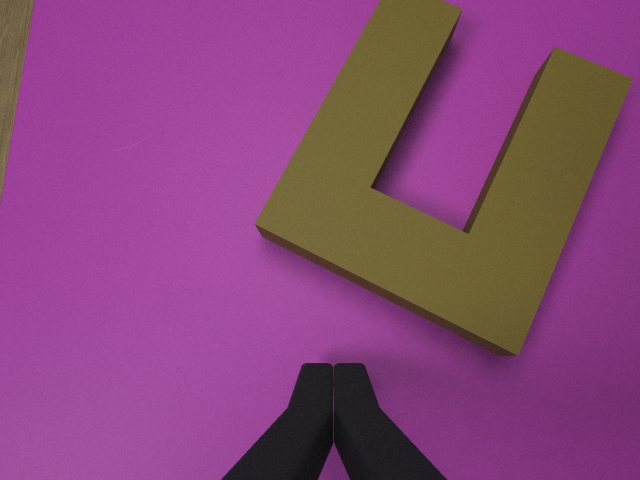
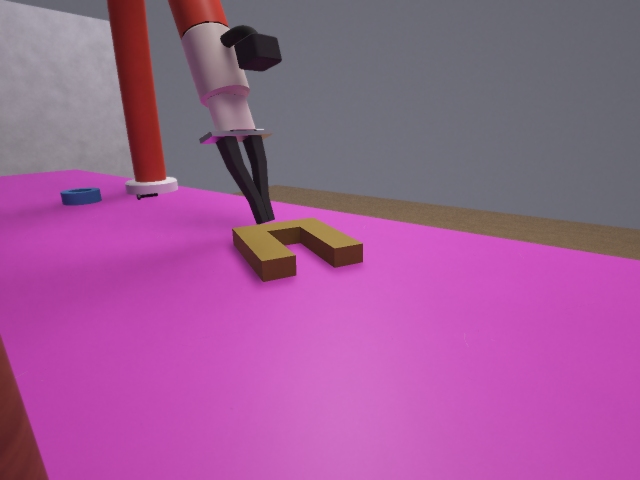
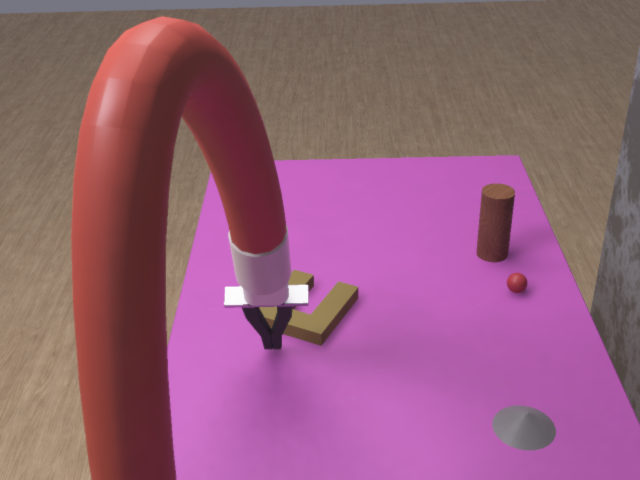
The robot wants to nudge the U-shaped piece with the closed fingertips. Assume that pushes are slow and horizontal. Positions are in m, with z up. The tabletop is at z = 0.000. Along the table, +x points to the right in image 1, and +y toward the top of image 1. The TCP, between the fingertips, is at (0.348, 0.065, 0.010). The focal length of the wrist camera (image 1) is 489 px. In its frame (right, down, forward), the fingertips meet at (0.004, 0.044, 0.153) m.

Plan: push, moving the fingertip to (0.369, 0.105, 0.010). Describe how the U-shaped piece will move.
It slides along with almost no turn.

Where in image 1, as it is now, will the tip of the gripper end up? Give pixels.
(395, 258)
